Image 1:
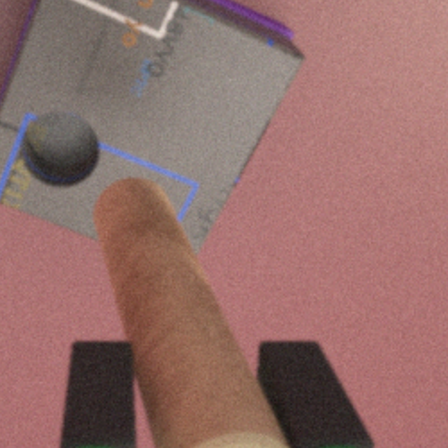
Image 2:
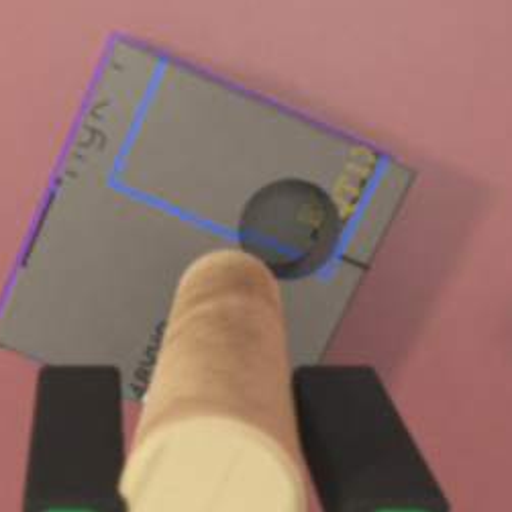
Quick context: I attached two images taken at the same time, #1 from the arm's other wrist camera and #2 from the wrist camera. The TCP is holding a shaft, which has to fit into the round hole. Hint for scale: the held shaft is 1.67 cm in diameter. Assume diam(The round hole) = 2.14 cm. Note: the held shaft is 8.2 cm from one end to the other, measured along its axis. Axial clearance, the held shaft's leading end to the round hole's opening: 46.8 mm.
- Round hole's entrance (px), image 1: (60, 150)
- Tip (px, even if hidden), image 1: (131, 211)
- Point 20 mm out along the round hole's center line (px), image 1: (55, 179)
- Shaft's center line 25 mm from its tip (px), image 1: (151, 267)
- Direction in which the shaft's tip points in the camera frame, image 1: [-0.14, -0.52, 0.84]
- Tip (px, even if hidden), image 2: (228, 298)
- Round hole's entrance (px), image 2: (289, 230)
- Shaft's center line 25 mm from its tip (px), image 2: (224, 338)
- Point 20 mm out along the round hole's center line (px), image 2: (308, 248)
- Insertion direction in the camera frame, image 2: [0.00, -0.25, 0.97]
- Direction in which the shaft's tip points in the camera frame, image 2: [0.14, -0.24, 0.96]
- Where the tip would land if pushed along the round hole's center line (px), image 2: (200, 246)
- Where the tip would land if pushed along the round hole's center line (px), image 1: (128, 138)

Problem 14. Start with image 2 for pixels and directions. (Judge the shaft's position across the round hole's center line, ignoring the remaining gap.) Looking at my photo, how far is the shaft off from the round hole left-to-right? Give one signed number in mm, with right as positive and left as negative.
-18.3 mm

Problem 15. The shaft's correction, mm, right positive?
18.3 mm

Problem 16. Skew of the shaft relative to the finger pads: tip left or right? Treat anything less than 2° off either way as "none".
Right

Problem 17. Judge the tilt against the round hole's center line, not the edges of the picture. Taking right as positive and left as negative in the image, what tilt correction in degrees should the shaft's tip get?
-7.9°

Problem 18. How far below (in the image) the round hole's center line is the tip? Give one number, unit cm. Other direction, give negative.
0.34

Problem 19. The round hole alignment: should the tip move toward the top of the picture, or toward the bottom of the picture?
Up

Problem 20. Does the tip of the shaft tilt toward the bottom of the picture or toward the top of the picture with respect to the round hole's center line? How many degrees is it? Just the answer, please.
Down, 0.2°

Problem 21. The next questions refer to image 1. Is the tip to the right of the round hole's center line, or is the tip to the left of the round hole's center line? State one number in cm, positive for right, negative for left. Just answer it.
1.80

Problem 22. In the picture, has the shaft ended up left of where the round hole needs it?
No

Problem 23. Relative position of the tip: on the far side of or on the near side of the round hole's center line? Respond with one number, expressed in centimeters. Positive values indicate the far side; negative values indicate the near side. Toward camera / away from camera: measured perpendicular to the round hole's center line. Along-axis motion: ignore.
-0.49

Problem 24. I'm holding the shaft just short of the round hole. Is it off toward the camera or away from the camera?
It's off toward the camera.
